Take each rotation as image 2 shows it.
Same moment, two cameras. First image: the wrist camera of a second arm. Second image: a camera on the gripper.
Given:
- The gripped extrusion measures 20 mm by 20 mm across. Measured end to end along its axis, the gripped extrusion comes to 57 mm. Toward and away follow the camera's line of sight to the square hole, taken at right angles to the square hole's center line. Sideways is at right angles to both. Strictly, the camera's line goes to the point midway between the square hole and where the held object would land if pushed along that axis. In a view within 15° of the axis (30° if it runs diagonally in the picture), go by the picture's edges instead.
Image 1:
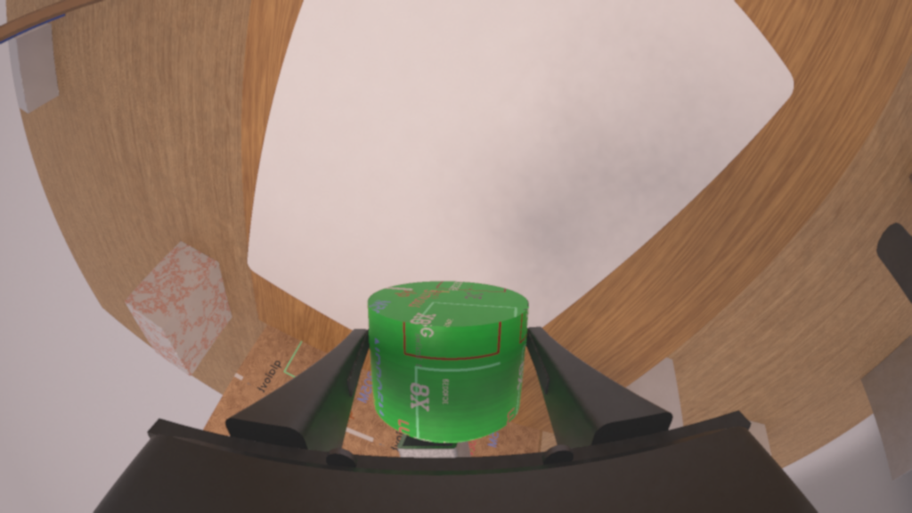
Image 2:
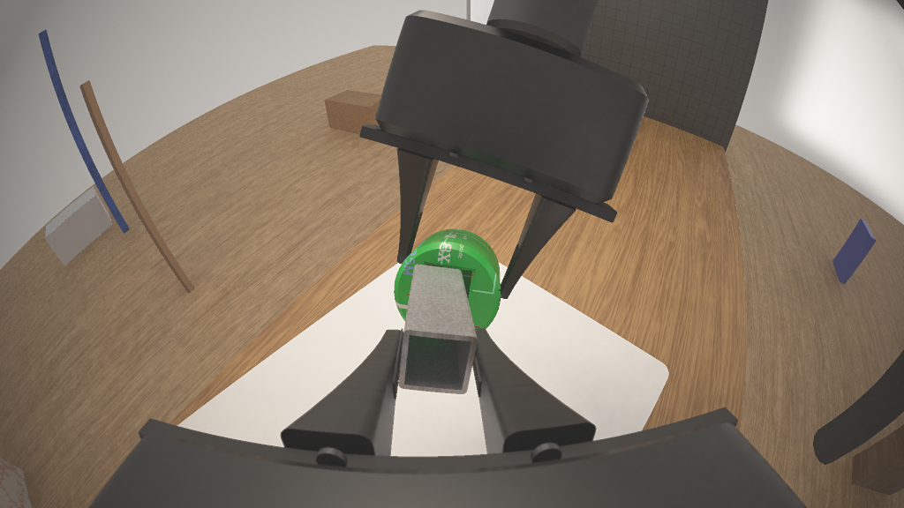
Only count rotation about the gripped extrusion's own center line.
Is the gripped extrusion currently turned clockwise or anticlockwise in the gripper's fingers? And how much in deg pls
clockwise, 8°
